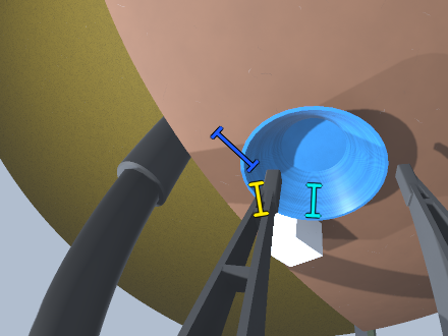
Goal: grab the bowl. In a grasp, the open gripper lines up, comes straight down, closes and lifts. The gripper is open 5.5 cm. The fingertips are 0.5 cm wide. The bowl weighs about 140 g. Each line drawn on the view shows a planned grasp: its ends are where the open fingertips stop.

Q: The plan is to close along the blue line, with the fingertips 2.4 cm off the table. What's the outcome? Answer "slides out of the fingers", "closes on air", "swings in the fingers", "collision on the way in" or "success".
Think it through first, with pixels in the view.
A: Open fingertips: (216, 132) and (252, 166)
Way in: a finger hits the bowl at (246, 183).
Answer: collision on the way in
